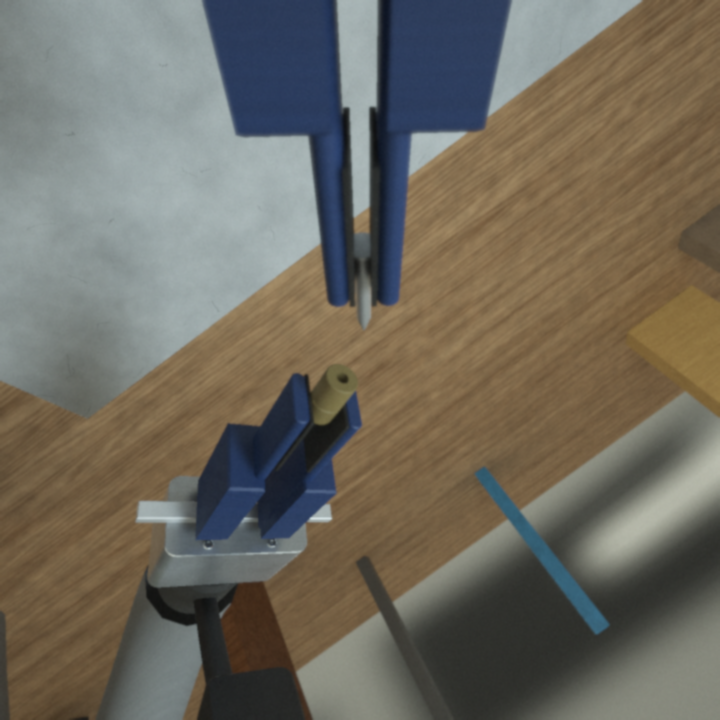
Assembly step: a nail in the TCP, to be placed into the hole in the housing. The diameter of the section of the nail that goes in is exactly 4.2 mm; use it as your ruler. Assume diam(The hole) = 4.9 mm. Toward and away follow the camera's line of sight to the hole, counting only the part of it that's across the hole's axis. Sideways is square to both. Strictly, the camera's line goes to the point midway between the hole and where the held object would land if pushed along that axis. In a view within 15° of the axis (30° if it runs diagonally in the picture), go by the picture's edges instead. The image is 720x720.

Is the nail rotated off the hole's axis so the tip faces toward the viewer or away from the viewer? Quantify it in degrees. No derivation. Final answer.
20° away

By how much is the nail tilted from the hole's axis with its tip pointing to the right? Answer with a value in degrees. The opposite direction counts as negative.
21

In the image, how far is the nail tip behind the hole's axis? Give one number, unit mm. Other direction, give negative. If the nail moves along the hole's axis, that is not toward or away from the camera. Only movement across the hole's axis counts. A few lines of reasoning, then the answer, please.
Tip at (363, 329), hole at (342, 377)
Gap along the axis ≈ 27.1 mm
Pushed straight in, it lands at (329, 377)
Its miss has a component of 7.9 px toward the viewer
Scale that way ≈ 2.03 px/mm
Offset = 7.9 / 2.03 = 3.9 mm
=> -3.9

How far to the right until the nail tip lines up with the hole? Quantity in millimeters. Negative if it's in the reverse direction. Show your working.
Tip at (363, 329), hole at (342, 377)
Gap along the axis ≈ 27.1 mm
Pushed straight in, it lands at (329, 377)
Its miss has a component of 10.9 px to the left
Scale that way ≈ 2.8 px/mm
Offset = 10.9 / 2.8 = 3.9 mm
=> 3.9
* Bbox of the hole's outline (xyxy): [336, 372, 348, 383]
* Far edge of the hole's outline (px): (345, 373)
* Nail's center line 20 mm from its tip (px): (362, 286)
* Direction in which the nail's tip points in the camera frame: [0.02, 0.55, 0.84]
